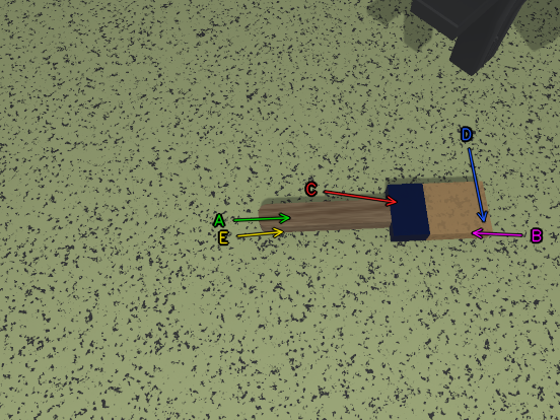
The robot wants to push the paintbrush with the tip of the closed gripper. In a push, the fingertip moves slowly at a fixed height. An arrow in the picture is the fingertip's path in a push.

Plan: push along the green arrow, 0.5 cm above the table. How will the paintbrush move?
It slides along with almost no turn.
